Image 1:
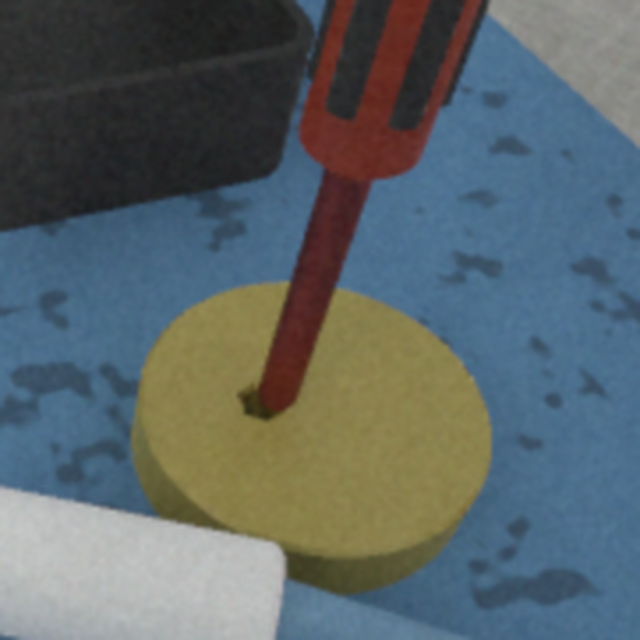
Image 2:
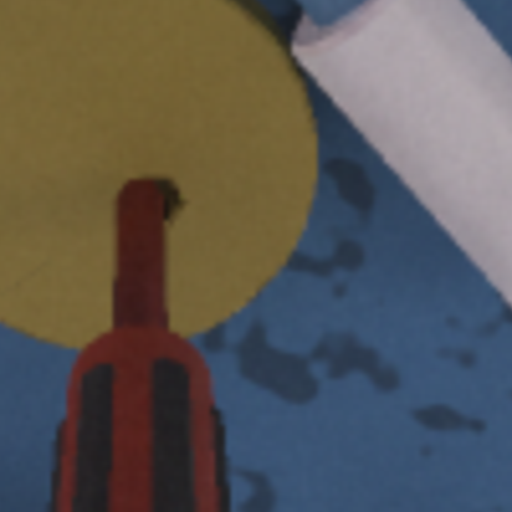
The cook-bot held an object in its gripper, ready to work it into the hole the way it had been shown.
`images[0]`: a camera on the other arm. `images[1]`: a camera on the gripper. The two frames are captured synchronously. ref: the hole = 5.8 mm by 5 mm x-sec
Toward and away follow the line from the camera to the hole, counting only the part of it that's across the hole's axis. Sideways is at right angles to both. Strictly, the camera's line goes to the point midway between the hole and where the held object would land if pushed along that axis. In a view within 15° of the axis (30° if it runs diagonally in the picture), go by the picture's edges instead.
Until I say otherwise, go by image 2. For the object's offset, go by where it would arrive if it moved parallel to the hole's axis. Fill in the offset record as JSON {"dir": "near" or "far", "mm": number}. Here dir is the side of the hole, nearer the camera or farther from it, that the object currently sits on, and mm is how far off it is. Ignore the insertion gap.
{"dir": "near", "mm": 0.8}
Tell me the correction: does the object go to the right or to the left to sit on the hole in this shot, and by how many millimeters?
To the right, 1.8 millimeters
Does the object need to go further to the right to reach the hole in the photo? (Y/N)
Y
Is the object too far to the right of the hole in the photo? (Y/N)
N
